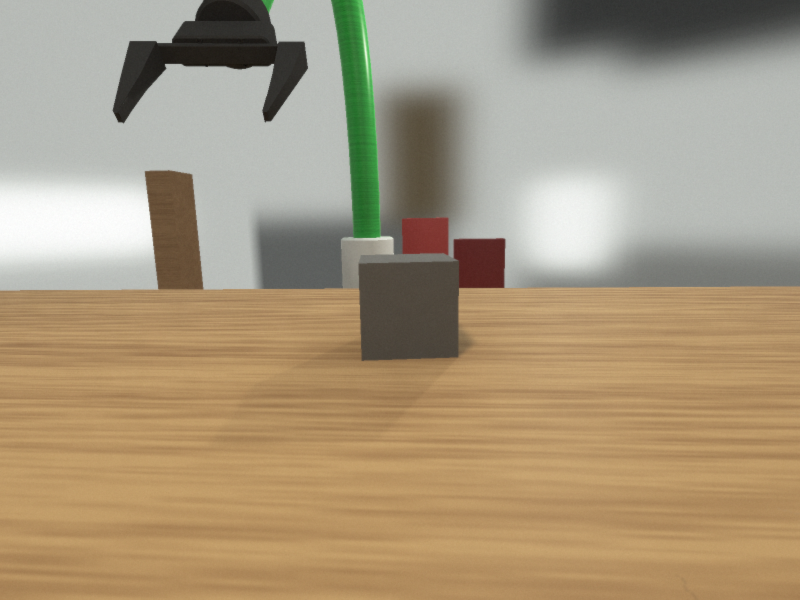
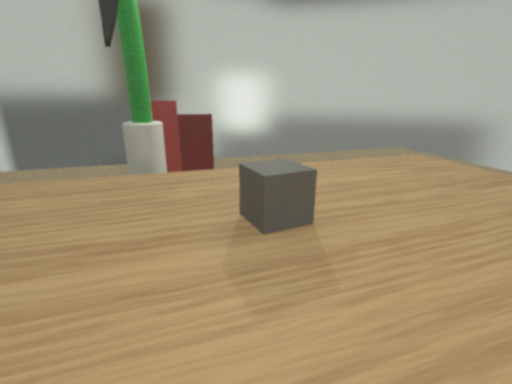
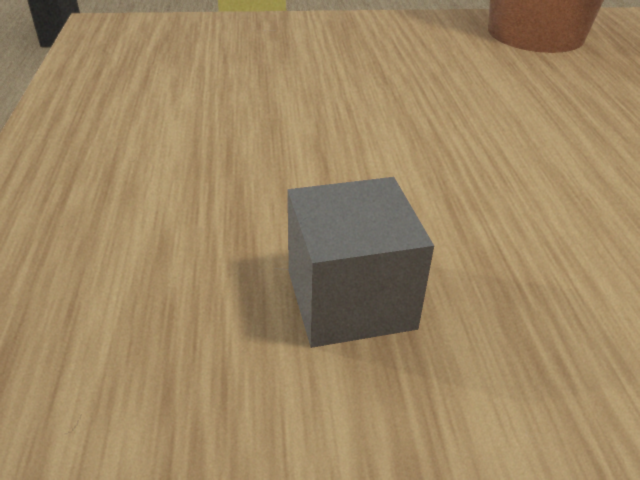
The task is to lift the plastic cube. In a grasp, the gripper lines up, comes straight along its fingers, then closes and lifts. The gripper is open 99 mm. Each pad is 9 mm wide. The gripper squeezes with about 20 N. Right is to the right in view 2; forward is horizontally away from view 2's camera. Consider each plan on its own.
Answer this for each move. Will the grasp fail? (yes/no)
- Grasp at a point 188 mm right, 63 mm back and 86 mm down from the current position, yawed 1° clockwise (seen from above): yes
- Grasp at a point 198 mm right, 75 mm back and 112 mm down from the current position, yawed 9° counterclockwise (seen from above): no
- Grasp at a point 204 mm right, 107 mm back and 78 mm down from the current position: yes
